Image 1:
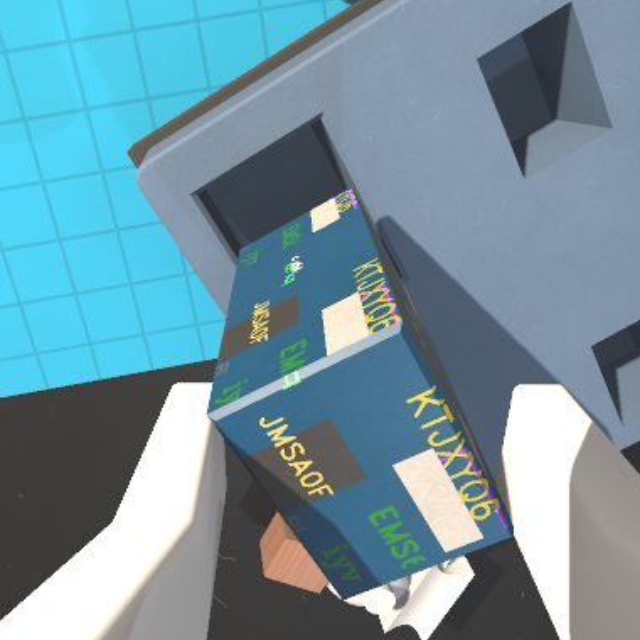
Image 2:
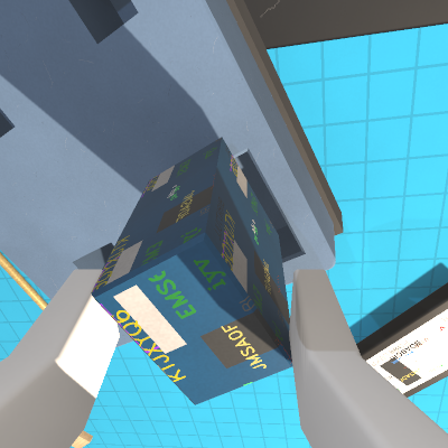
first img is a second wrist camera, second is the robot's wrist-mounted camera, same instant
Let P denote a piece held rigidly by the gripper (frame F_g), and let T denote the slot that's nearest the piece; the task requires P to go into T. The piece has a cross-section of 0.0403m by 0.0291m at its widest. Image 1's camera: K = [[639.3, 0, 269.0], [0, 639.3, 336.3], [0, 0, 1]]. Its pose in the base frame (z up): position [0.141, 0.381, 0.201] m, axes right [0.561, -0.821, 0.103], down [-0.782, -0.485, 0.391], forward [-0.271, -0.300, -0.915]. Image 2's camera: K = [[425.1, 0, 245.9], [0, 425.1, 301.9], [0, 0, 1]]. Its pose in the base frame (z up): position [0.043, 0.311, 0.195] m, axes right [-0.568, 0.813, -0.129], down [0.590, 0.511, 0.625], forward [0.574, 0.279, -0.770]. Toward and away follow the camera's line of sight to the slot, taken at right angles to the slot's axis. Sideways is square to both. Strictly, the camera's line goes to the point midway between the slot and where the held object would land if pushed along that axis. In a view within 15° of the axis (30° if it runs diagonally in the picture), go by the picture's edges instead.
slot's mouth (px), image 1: [305, 238]
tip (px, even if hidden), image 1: [336, 289]
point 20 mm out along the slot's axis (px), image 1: [319, 262]
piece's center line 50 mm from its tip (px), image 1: [355, 402]
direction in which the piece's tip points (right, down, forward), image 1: [0.03, -0.45, 0.89]
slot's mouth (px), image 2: [237, 223]
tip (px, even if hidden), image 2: [216, 207]
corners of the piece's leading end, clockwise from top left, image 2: [154, 180], [221, 140], [274, 233], [213, 264]
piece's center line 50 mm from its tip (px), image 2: [206, 284]
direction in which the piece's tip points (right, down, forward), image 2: [0.00, -0.58, 0.81]
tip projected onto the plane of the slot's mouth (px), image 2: [220, 197]
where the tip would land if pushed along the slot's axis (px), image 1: [329, 278]

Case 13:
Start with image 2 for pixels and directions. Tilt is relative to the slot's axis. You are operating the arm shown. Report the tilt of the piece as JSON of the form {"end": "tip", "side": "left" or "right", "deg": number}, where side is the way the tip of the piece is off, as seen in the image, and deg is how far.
{"end": "tip", "side": "left", "deg": 5.9}

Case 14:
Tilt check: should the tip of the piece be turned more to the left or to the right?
right

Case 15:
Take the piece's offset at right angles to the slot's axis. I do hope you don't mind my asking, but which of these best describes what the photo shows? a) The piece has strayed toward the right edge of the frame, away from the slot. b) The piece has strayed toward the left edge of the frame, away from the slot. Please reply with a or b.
b

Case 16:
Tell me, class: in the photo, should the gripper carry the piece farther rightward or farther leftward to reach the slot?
It should carry it farther rightward.

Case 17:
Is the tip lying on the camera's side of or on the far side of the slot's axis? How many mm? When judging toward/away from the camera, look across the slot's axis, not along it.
camera's side, 8 mm

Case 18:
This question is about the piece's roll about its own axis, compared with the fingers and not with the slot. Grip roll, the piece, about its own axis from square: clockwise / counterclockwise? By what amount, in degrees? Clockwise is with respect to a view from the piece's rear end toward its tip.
counterclockwise, 29.4 deg

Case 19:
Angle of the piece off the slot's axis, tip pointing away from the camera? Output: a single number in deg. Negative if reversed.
5.6

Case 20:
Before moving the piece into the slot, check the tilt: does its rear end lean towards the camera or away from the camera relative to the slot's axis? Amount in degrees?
towards, 5.6 deg

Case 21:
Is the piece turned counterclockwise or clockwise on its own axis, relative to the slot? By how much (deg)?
0.0 deg

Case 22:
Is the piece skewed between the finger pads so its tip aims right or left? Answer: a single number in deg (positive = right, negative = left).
0.0
